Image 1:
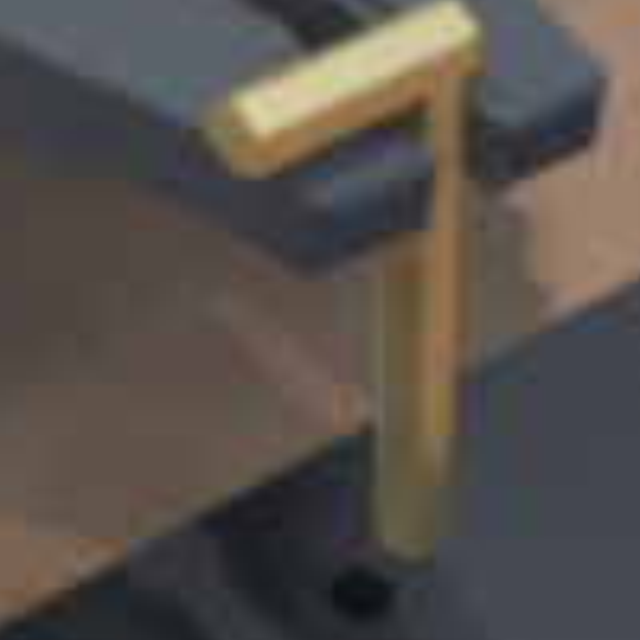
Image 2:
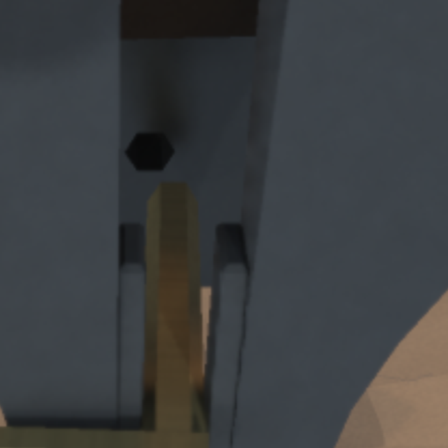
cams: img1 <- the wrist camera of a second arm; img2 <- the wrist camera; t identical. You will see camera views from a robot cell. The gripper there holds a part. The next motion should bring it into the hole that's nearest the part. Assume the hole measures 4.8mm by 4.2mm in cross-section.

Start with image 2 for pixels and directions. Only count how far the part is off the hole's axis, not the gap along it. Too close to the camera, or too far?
Too far.
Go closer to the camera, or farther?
Closer.
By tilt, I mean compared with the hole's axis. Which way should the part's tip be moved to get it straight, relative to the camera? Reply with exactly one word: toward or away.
toward
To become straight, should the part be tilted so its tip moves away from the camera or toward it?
It should be tilted so its tip moves toward the camera.
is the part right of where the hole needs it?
yes
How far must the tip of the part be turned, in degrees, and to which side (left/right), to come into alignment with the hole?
2 degrees, left
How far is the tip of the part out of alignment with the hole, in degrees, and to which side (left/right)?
2 degrees, right
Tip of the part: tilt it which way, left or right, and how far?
2° to the left
